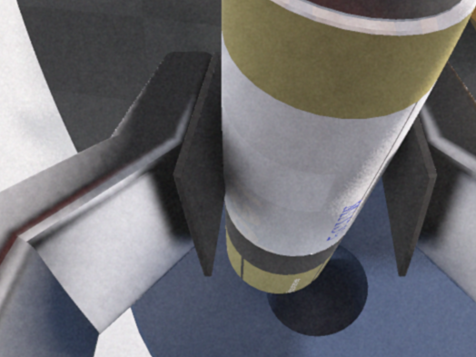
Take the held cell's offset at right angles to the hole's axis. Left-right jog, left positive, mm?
-8 mm
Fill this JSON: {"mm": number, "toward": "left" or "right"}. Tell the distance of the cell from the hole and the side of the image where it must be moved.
{"mm": 8, "toward": "right"}
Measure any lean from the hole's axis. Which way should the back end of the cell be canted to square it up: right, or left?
It should be canted left.
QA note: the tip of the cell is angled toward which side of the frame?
Left
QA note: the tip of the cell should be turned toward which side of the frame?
Right
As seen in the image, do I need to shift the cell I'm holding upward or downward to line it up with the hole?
downward
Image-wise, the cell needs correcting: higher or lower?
Lower
